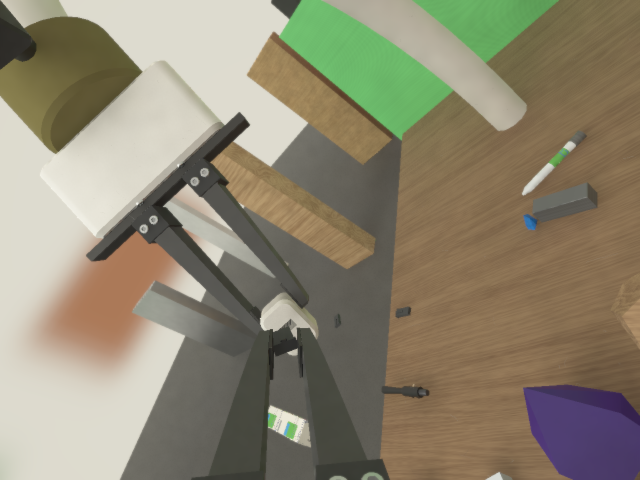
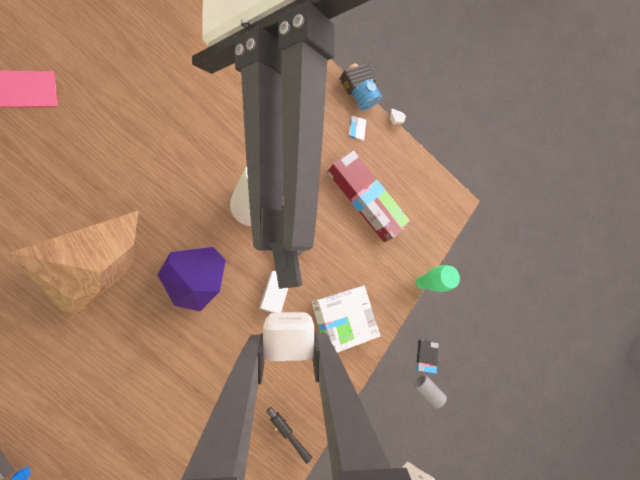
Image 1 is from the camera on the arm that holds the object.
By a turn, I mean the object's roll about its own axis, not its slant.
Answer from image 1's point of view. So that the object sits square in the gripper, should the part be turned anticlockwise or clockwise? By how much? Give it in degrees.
Clockwise, 16°
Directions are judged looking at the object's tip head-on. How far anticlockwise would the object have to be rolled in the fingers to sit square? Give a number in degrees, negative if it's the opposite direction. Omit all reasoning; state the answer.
16
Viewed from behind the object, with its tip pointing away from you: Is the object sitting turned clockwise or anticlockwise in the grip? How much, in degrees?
Anticlockwise, 16°
